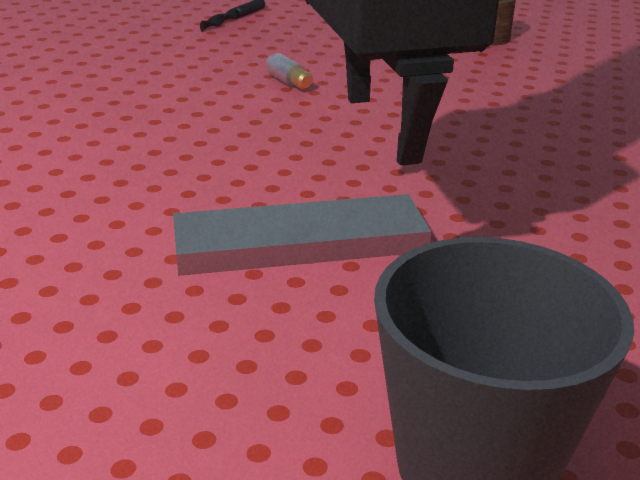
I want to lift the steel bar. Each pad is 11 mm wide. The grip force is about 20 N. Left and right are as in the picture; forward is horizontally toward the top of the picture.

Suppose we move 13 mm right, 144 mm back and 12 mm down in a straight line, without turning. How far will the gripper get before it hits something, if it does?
About 75 mm
